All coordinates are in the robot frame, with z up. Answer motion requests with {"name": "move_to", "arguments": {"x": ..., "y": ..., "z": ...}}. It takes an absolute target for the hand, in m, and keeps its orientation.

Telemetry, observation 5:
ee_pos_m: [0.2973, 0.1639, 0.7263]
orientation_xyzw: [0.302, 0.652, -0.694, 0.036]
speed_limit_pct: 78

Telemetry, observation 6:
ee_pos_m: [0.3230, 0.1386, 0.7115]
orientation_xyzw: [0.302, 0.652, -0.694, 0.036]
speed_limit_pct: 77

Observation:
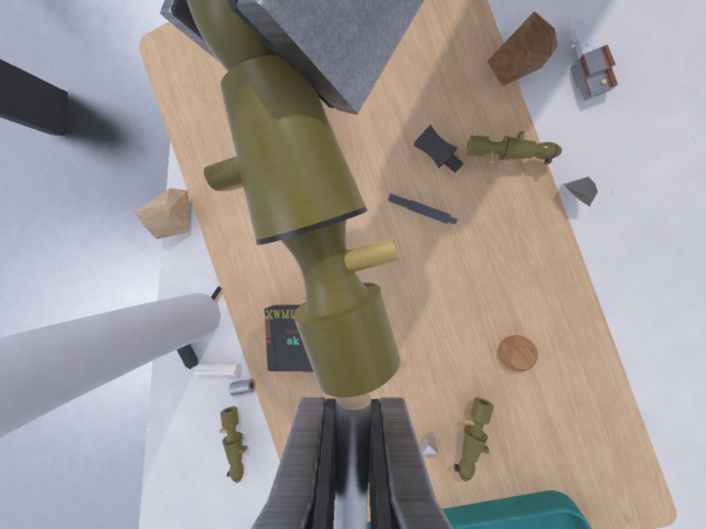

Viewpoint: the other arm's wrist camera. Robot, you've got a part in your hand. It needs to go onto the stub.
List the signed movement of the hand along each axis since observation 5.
[0.0257, -0.0253, -0.0148]

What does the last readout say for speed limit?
77%
